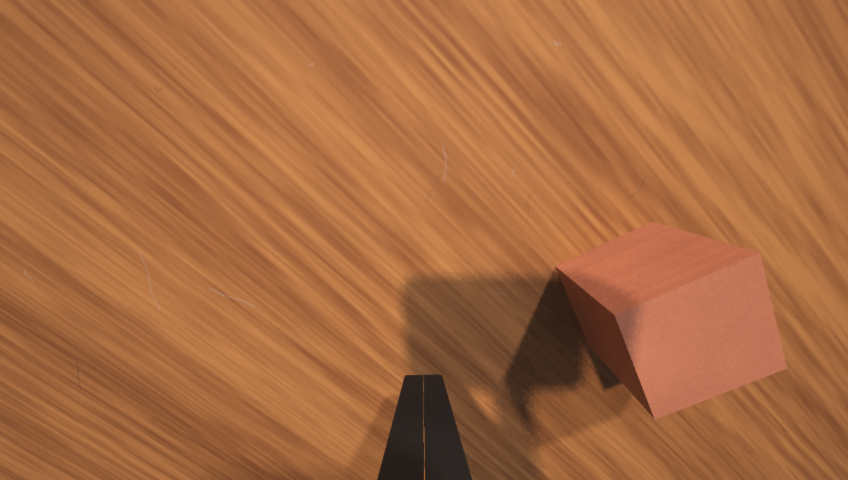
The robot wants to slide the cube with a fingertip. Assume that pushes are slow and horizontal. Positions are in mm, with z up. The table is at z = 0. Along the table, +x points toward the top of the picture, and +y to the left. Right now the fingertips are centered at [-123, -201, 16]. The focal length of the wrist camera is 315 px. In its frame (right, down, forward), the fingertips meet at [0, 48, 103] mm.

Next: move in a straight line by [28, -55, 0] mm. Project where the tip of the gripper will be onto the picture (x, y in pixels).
[604, 306]

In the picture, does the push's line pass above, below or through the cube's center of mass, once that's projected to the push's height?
Above it

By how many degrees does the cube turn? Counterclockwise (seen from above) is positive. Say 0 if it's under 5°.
-22
